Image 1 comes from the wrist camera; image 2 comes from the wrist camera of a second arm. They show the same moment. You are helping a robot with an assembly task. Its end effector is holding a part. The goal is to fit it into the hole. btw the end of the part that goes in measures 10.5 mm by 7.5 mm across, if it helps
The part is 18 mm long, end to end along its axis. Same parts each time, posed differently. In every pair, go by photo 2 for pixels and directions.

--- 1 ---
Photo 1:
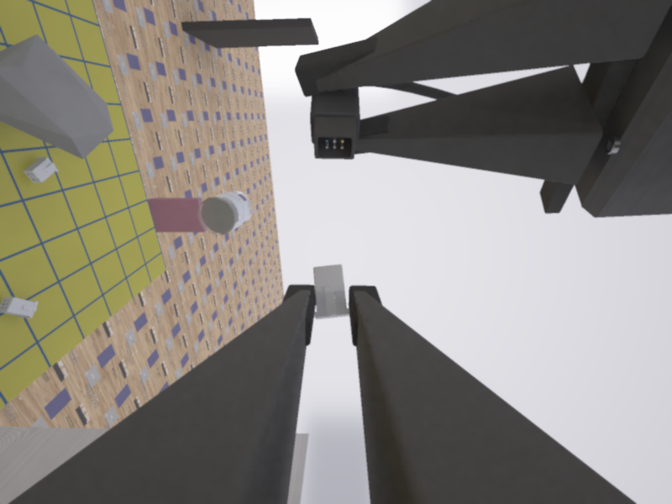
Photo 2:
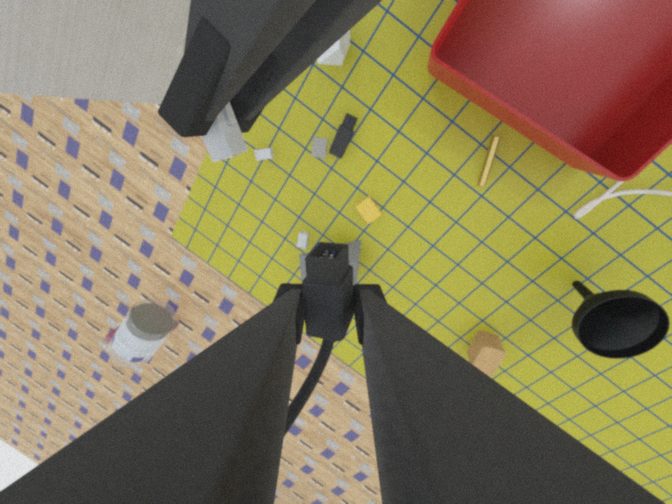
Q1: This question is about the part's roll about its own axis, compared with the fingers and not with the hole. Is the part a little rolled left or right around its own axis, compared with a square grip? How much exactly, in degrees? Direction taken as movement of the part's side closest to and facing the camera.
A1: 4 degrees right

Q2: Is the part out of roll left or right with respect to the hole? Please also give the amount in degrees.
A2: 4 degrees right

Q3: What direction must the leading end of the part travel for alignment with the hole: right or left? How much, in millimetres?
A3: 27 mm right

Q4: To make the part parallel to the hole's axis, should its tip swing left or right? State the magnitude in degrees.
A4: 14 degrees left

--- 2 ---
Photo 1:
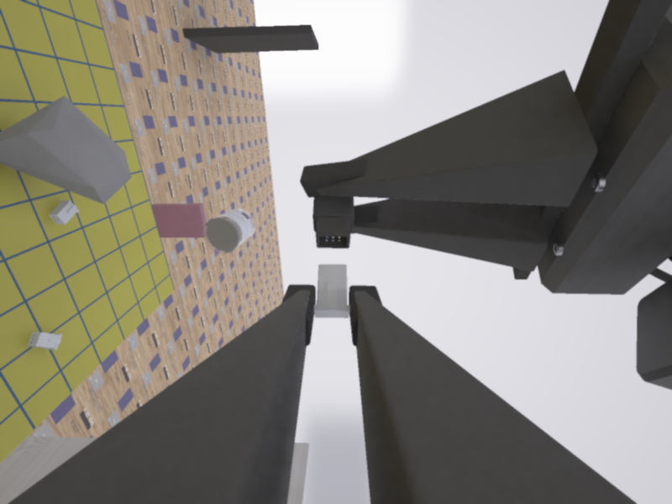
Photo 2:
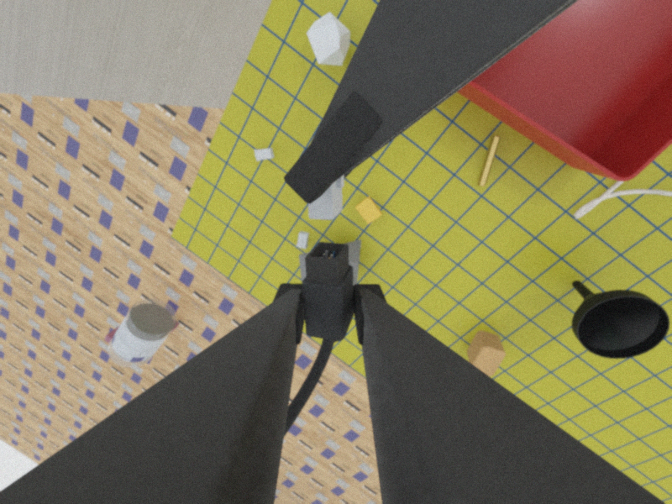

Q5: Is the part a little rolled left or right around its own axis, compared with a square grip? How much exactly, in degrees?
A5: 0 degrees

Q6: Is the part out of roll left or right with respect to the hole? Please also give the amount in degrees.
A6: 0 degrees

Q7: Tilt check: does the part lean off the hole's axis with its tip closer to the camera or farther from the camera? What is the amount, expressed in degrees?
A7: 0 degrees

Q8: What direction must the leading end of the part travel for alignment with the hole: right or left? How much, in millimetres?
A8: 0 mm

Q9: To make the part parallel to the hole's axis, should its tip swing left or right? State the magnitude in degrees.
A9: 0 degrees

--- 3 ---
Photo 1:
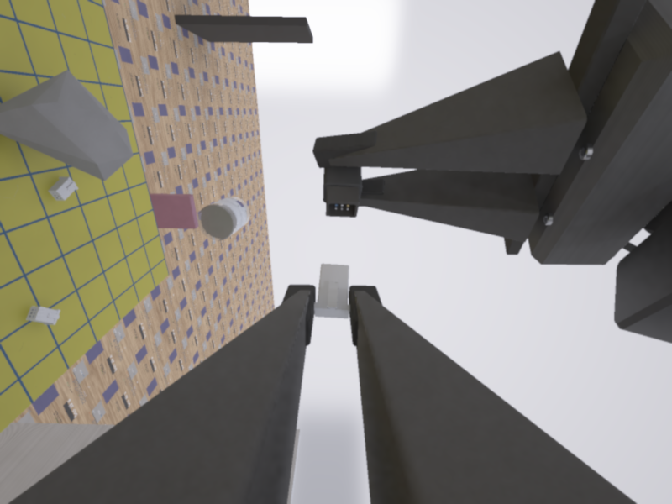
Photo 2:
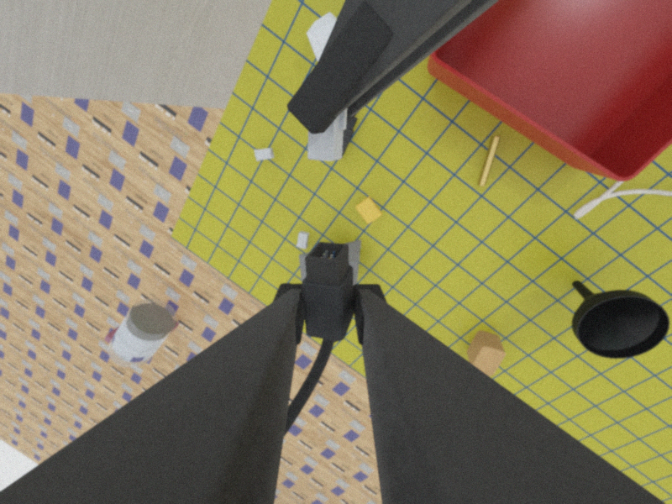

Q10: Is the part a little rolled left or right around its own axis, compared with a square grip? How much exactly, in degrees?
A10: 0 degrees

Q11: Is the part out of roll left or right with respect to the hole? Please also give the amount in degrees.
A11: 2 degrees right

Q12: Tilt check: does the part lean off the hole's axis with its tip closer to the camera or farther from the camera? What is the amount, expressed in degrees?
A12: 2 degrees closer

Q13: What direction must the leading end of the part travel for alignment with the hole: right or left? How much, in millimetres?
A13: 0 mm

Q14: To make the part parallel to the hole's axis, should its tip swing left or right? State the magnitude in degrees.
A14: 4 degrees right

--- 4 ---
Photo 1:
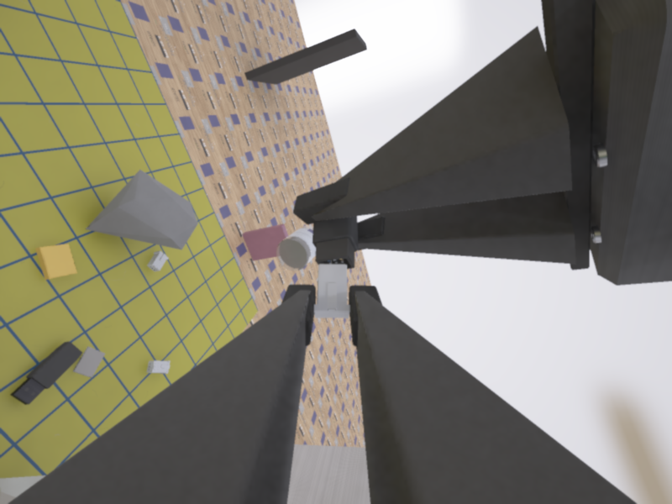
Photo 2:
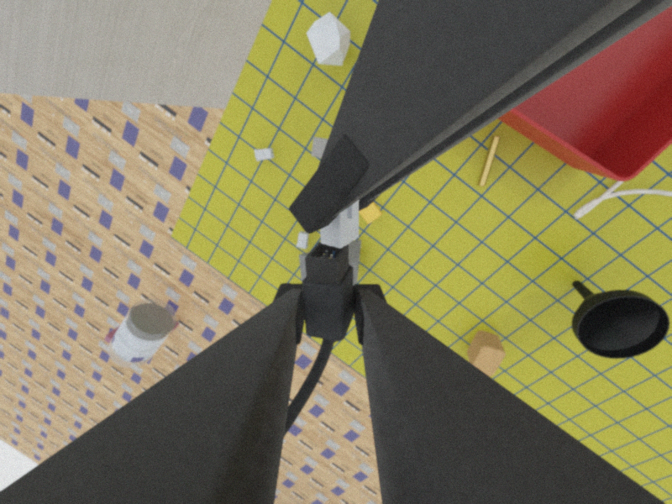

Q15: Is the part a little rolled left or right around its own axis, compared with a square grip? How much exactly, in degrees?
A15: 0 degrees

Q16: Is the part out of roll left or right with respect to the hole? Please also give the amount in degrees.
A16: 18 degrees left

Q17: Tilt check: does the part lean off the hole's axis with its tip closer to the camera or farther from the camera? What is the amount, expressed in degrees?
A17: 0 degrees

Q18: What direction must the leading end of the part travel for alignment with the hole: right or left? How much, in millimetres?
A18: 4 mm left

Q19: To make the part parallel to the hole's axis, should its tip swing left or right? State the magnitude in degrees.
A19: 0 degrees
